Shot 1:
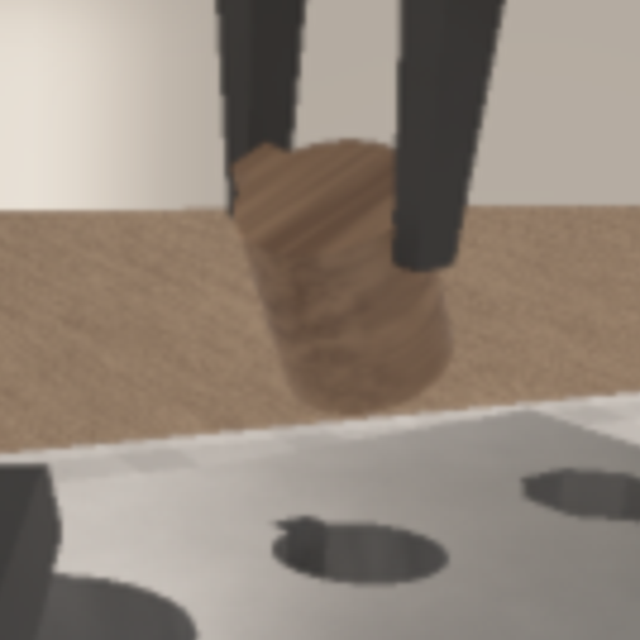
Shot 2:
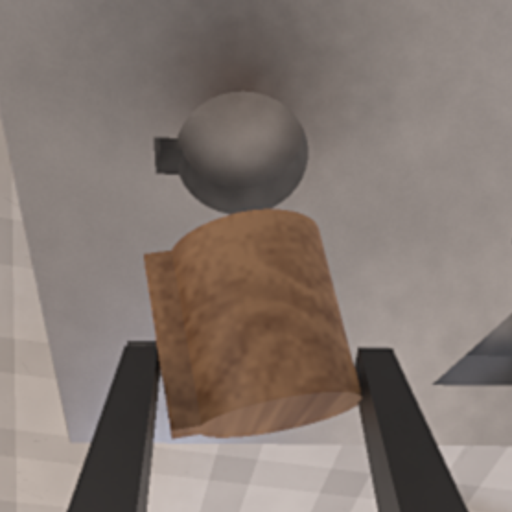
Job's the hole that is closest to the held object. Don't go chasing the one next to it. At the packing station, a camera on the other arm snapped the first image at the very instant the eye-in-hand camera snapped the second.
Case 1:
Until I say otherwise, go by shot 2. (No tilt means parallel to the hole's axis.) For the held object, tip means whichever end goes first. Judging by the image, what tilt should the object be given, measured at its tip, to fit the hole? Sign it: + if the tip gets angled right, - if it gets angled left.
9°
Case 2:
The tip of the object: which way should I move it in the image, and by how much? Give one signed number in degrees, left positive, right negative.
-9°
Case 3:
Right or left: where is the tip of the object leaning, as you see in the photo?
left
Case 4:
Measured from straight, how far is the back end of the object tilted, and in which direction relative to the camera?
30°, away from the camera
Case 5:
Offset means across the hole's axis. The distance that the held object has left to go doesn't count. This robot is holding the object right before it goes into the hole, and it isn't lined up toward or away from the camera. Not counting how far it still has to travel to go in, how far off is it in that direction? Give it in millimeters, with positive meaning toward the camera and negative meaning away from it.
-1.6 mm
